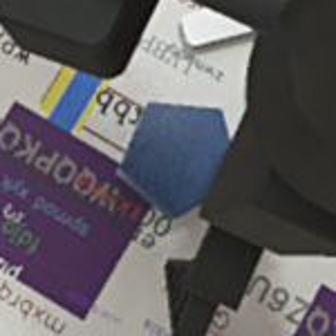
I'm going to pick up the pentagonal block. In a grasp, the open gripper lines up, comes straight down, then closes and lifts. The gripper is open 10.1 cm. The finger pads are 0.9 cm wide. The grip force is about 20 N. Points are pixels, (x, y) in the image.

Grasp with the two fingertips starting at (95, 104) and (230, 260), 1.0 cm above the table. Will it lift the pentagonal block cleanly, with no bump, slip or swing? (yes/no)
yes
